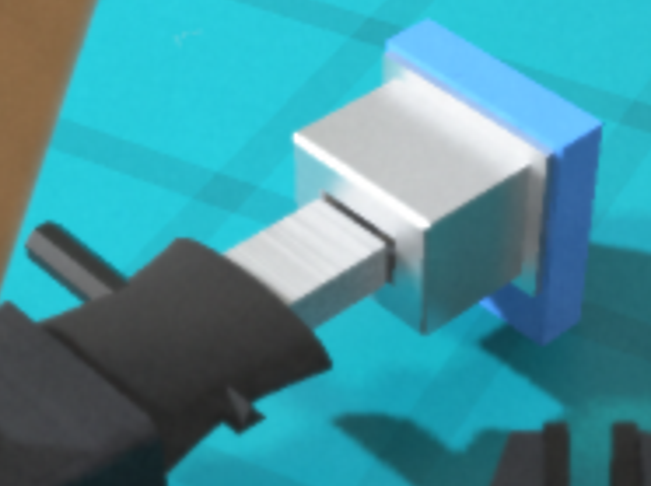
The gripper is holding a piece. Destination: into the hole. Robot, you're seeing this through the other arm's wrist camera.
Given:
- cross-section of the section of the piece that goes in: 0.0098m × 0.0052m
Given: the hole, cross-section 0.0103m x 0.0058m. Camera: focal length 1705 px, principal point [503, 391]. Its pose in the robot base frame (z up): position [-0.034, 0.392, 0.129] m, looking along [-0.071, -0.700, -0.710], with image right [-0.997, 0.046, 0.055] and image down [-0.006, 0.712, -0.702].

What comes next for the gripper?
It's lined up and straight, so push it straight in.
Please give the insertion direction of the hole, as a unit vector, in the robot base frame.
[-0.72, -0.69, 0.00]
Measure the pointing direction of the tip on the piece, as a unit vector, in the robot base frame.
[-0.72, -0.69, 0.01]
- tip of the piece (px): [354, 240]
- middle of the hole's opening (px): [357, 237]
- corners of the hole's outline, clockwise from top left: [322, 191], [393, 240], [392, 284], [323, 235]
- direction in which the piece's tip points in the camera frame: [0.69, -0.49, 0.53]
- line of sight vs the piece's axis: 59°
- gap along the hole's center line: 1 mm
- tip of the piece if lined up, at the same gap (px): [353, 240]
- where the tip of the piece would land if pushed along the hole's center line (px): [358, 237]
